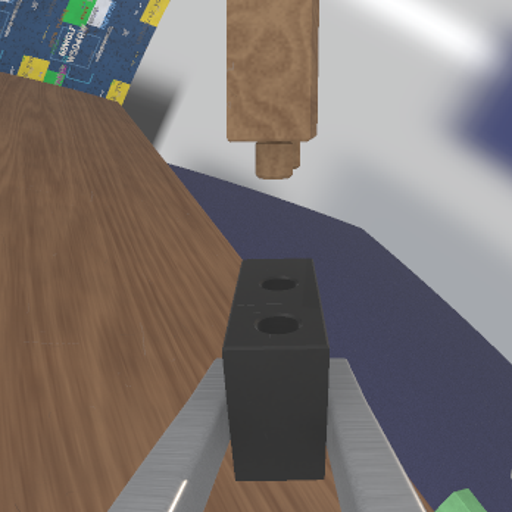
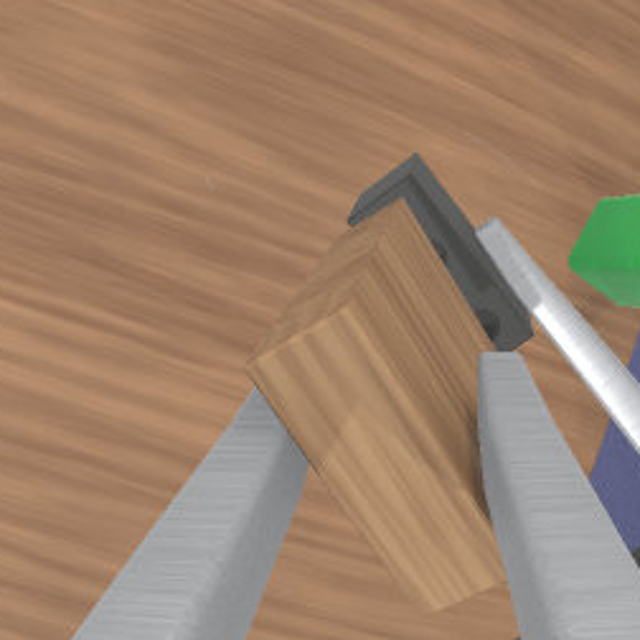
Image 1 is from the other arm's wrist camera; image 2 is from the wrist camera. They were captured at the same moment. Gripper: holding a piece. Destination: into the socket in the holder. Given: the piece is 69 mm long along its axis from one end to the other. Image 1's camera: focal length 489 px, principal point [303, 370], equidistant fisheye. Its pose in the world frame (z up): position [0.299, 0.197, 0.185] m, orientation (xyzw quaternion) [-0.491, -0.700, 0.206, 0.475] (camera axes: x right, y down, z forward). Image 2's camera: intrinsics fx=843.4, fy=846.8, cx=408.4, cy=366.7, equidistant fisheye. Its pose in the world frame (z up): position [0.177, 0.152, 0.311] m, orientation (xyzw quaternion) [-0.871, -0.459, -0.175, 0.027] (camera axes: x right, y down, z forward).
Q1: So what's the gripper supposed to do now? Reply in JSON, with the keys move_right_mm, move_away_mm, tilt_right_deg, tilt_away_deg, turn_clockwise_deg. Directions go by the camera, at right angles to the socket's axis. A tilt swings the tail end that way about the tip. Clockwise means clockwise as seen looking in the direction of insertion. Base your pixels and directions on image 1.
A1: {"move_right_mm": -0.6, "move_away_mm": -9.2, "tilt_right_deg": -1, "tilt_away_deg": -3, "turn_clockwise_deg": -6}
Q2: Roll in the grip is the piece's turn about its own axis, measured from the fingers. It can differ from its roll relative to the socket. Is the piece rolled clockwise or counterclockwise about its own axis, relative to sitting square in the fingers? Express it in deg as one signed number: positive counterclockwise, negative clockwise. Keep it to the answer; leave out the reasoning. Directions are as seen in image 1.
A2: 30
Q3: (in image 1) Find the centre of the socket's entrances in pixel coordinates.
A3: [278, 301]
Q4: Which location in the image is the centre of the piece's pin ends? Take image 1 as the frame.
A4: [279, 172]
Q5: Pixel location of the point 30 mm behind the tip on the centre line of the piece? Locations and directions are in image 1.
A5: [280, 13]
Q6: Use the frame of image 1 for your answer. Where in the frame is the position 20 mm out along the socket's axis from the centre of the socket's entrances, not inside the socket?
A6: [276, 191]
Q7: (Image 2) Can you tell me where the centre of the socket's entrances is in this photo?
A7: [454, 293]
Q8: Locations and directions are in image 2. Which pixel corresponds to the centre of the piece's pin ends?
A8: [425, 290]
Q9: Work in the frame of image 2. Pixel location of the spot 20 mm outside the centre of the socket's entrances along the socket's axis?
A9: [454, 327]
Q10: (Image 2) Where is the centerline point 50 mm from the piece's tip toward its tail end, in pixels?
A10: [403, 401]
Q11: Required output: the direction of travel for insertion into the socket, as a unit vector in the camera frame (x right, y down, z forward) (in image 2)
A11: [0.05, -0.39, 0.92]
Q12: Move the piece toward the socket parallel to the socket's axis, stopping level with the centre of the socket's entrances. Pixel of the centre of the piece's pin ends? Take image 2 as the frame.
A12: [429, 256]
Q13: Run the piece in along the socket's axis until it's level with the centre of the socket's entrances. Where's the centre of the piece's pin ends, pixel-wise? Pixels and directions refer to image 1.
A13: [281, 282]
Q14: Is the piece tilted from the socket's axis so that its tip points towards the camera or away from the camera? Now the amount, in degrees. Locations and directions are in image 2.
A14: Away, 2 deg
